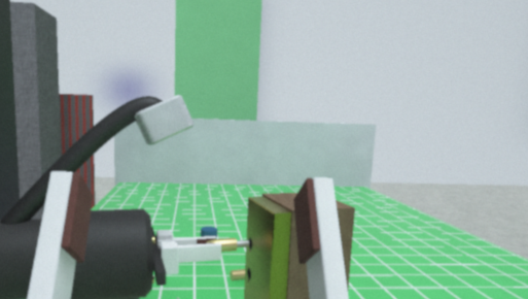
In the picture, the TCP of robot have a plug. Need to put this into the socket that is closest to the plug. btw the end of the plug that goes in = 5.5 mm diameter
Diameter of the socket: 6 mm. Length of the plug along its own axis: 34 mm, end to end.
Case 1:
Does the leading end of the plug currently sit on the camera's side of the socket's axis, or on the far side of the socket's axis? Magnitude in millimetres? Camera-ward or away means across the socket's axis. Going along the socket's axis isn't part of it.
Hard to tell from this view: somewhere between 8.0 mm to the camera's side and 2.0 mm to the far side. I'd look again from closer, or from another side.
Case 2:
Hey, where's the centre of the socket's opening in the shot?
(250, 243)
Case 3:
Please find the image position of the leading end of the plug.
(248, 243)
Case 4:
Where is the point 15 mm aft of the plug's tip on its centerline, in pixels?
(230, 244)
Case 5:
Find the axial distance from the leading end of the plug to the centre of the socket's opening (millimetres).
1.4
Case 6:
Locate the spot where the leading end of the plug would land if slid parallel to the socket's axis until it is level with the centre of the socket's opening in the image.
(250, 243)
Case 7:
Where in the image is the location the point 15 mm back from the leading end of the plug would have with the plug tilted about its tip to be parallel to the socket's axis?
(230, 244)
